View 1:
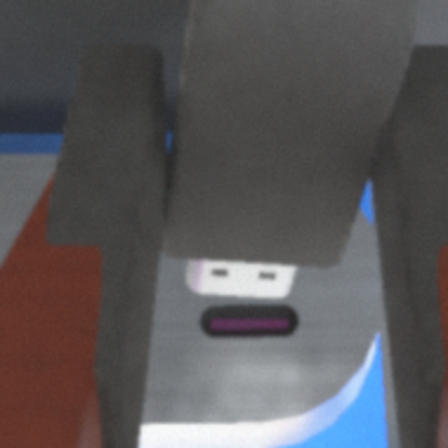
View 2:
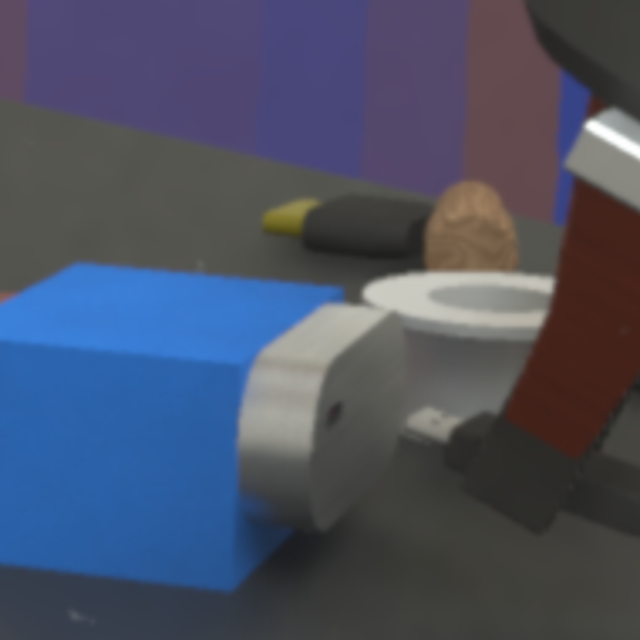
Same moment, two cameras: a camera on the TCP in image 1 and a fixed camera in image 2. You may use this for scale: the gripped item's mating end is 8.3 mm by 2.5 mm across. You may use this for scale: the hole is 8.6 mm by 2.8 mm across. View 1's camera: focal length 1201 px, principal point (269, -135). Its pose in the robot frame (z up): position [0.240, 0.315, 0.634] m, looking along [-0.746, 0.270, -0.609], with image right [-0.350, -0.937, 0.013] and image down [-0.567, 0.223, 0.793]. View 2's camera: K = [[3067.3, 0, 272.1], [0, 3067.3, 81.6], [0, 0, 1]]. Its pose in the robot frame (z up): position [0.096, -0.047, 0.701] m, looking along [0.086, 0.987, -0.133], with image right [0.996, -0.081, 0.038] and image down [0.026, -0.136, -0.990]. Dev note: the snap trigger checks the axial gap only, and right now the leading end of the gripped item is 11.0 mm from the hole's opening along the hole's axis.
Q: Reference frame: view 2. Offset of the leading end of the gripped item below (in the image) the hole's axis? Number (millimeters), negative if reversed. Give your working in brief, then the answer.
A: Tip at (415, 419), hole at (334, 415)
Gap along the axis ≈ 11.0 mm
Pushed straight in, it lands at (335, 411)
Its miss has a component of 3.9 px up in the image
Scale that way ≈ 7.47 px/mm
Offset = 3.9 / 7.47 = 0.5 mm
Answer: -0.5
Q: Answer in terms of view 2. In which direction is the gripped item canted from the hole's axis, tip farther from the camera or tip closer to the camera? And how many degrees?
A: Farther, 5°
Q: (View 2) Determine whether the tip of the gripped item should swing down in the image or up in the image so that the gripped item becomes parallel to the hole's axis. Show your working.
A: Tip at (415, 419)
30 mm back along its center line: (622, 496)
If it were straight, that would be at (638, 442)
The difference has a component of 54.6 px down in the image
At about 7.7 px/mm, that's 54.6 / 7.7 = 7.1 mm
Its rear end leans asin(7.1 / 30) = 14° that way, so its tip points up in the image
Answer: Down
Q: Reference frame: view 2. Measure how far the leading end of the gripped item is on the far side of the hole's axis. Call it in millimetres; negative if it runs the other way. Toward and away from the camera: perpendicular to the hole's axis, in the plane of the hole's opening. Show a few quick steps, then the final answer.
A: View 2: tip at (415, 419), hole at (334, 415)
View 1: tip at (238, 282), hole at (249, 321)
Let g be the gap along the axis, d the offset away from view 2's camera, and s the offset downward in view 2
s ≈ -0.5 mm
In view 2 it looks 10.9 mm out along the axis: 0.97 g + 0.24 d = 10.9
In view 1 it looks -0.8 mm across the axis (right is positive): -0.96 d + 0.28 s = -0.8
Solving: g = 11.1 mm, d = 0.7 mm
Answer: 0.7
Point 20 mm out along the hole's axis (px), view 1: (246, 236)
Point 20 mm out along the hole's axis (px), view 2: (479, 430)
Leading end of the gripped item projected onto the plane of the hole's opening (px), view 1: (240, 325)
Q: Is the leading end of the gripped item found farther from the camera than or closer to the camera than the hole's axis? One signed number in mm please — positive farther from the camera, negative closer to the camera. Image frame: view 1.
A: -0.3
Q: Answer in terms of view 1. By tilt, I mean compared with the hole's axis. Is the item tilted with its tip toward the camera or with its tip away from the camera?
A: It's tilted 12° with its tip toward the camera.
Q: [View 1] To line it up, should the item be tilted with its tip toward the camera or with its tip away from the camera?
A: Tilt it 12° with its tip away from the camera.
